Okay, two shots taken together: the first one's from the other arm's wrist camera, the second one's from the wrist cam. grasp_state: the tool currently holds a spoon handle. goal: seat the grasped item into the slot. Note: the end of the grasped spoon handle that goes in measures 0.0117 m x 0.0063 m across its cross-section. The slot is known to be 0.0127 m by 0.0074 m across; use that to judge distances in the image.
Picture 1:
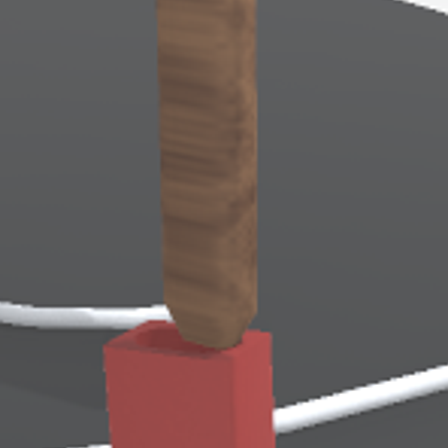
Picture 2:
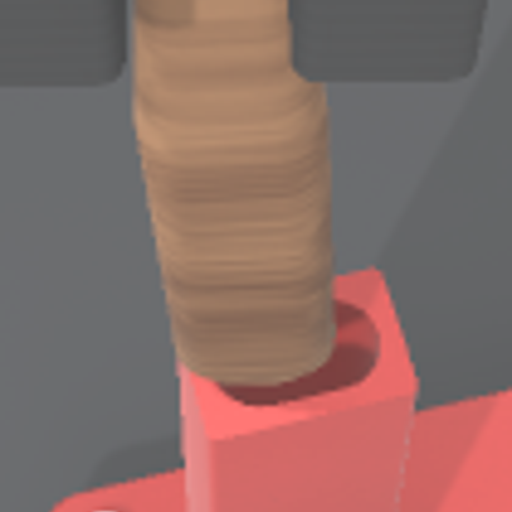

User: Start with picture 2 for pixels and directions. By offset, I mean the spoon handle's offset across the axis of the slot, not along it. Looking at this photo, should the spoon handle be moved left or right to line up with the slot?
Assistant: It should be moved right.
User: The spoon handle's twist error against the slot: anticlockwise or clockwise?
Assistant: The twist error is clockwise.
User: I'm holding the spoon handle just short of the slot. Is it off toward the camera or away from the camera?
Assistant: It's off toward the camera.
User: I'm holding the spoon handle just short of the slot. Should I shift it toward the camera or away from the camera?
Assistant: I should shift it away from the camera.
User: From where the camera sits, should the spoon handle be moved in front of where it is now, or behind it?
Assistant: behind
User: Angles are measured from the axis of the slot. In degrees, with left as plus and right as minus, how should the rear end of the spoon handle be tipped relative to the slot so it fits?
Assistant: -3°
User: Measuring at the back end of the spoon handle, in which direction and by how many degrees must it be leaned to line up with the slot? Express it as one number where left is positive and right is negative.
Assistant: -3°
